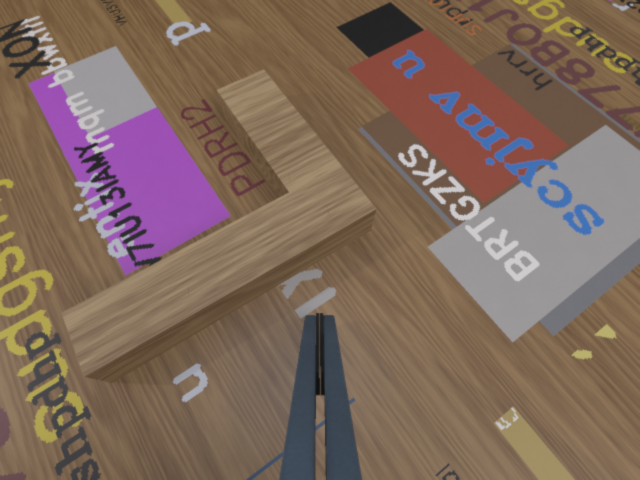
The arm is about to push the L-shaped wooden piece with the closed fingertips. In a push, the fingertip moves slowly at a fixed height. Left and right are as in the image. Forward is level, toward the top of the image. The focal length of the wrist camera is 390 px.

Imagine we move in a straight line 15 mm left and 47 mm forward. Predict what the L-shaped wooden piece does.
It slides, and turns counterclockwise by about 10° (seen from above).

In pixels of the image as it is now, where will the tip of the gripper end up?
[285, 220]

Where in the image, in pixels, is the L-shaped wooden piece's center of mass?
[251, 215]

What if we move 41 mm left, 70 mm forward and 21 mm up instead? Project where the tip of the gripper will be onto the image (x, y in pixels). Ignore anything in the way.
[223, 149]
